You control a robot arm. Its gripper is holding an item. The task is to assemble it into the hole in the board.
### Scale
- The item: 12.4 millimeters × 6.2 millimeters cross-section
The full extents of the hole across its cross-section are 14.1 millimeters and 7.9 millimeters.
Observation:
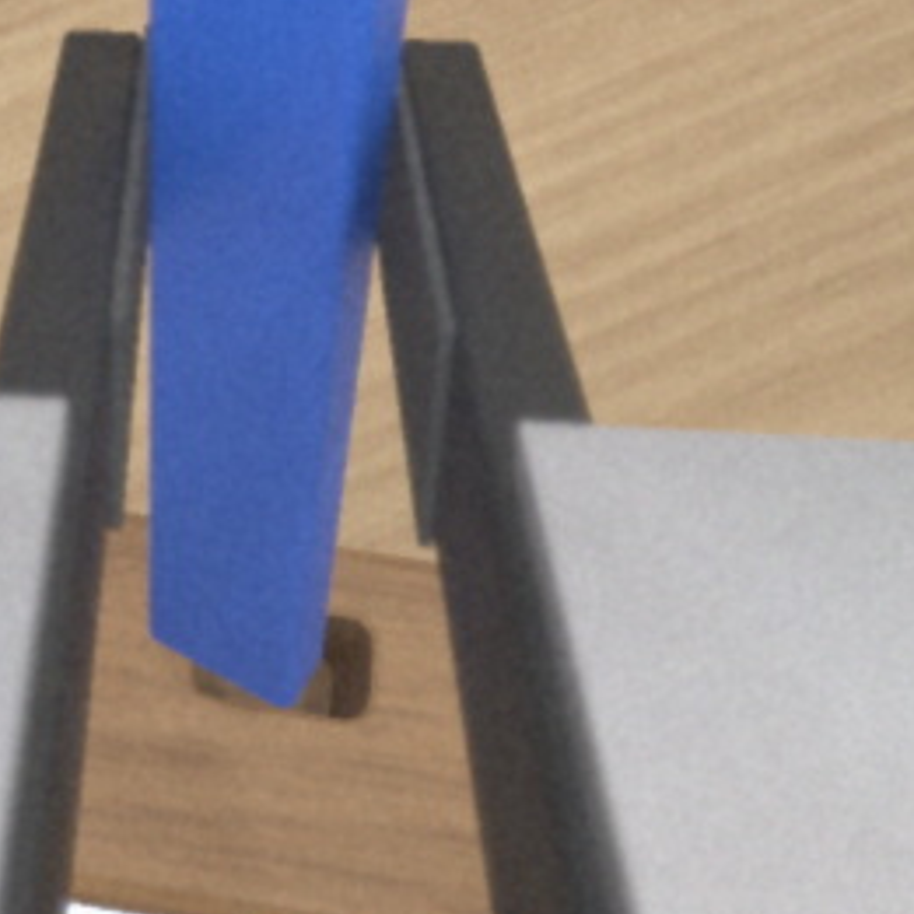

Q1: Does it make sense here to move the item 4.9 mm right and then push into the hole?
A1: No. Swing the item's back end 5 degrees right and 20 degrees toward the bottom of the picture, pivoting on its tip. Roll it 24 degrees counterclockwise, as seen from its back end. Then make that move, and slide it straight in.
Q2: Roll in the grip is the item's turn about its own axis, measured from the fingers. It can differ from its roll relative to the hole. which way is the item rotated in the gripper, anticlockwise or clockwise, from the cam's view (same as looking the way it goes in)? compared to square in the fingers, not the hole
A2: clockwise
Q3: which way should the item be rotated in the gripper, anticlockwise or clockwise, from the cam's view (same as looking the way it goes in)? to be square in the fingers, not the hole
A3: anticlockwise
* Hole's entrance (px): [284, 656]
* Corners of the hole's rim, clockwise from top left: [201, 591], [376, 620], [369, 723], [190, 693]
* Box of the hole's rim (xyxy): [190, 591, 376, 723]
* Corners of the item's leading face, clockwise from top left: [184, 582], [319, 652], [286, 709], [150, 635]
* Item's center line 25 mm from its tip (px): [246, 453]
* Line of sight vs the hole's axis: 14 degrees
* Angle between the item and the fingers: 72 degrees
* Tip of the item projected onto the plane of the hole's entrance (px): [222, 656]
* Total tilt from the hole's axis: 20 degrees
